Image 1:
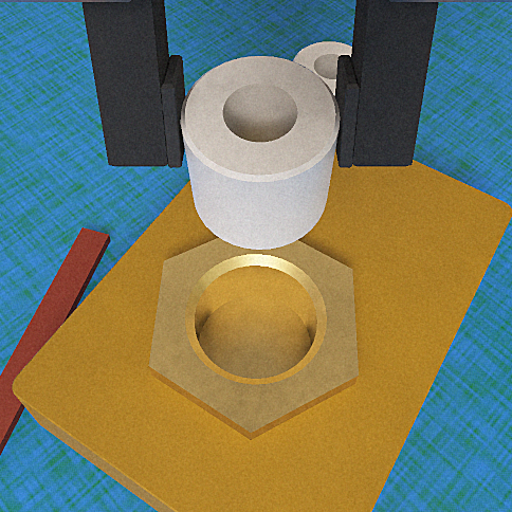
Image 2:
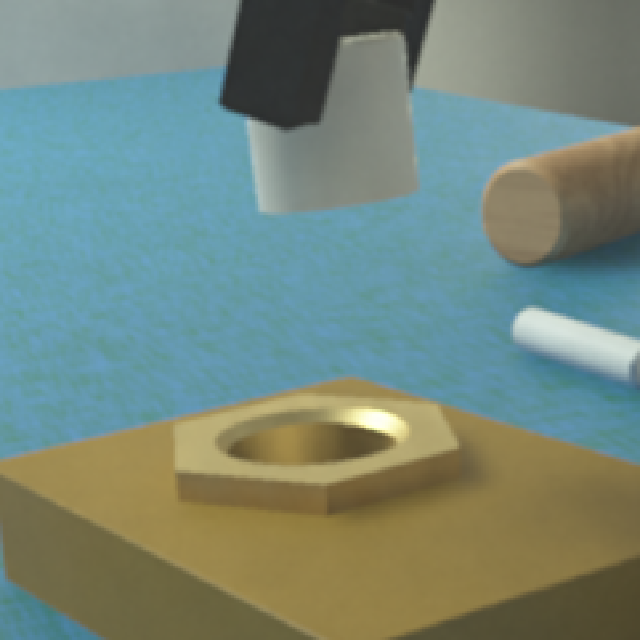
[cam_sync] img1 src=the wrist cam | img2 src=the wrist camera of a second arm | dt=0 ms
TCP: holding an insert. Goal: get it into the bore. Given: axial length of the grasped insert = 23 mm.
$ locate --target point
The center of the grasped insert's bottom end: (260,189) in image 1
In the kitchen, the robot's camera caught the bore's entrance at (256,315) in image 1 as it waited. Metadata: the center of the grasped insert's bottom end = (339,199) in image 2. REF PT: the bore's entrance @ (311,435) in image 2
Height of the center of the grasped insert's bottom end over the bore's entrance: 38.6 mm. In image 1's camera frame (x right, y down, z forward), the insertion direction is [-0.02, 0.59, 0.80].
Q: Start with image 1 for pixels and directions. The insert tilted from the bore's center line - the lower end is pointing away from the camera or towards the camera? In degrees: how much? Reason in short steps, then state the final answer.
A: If it were straight, the insert would be seen about 37° from end-on
It's seen about 32° from end-on
Its top leans 37 - 32 = 5° towards the camera, so its lower end points away from the camera
Answer: Away, 5°
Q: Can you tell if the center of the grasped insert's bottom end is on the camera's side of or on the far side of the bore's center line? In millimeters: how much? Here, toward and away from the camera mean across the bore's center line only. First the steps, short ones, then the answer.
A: Image 1: lower end at (260,189), bore at (256,315)
Image 2: lower end at (339,199), bore at (311,435)
Let g be the gap along the axis, d the offset away from image 1's camera, and s the offset to the right in image 1
s ≈ -0.2 mm
In image 1 it looks 23.2 mm out along the axis: 0.43 g + 0.9 d = 23.2
In image 2 it looks 36.2 mm out along the axis: 0.96 g - 0.13 d - 0.26 s = 36.2
Solving: g = 38.6 mm, d = 7.3 mm
Answer: Far side, 7.3 mm
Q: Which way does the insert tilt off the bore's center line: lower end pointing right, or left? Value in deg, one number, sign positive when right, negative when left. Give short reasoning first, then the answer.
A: Lower end at (260,189)
20 mm back along its center line: (260,123)
If it were straight, that would be at (263,115)
The difference has a component of 2.6 px left
At about 6.18 px/mm, that's 2.6 / 6.18 = 0.4 mm
Its top leans asin(0.4 / 20) = 1° that way, so its lower end points right
Answer: 1
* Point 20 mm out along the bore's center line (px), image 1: (257,271)
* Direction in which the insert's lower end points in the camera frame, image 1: [0.00, 0.52, 0.85]
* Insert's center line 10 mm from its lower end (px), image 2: (331,132)
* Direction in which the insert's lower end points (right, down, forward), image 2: [0.13, 0.93, 0.36]
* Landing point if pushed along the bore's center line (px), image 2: (351,438)
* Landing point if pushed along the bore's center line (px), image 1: (256,287)
